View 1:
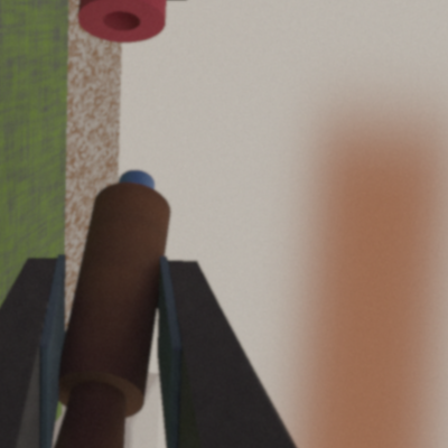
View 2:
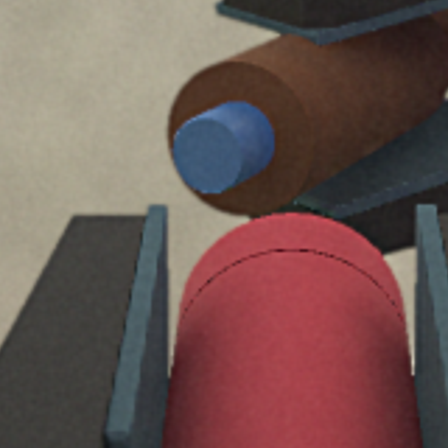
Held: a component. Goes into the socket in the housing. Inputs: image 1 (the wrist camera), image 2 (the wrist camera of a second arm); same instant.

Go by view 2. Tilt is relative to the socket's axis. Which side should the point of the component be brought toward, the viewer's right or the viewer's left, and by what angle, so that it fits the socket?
The viewer's right, 22.5°
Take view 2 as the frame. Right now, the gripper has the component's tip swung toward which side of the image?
Left
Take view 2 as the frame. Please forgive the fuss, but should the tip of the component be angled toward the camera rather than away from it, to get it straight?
No
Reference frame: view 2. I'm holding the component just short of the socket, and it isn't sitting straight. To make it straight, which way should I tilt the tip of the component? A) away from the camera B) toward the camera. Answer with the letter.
A
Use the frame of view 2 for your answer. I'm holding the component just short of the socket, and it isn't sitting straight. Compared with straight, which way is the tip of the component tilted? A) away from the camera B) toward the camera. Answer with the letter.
B
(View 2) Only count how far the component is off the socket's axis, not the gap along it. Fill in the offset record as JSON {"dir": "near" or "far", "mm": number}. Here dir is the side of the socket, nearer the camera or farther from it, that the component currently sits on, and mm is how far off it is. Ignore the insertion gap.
{"dir": "near", "mm": 2.8}
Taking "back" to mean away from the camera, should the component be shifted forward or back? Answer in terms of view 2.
back
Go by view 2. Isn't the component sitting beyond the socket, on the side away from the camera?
No
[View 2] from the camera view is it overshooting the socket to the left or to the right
to the left
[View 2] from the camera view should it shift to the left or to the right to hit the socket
to the right
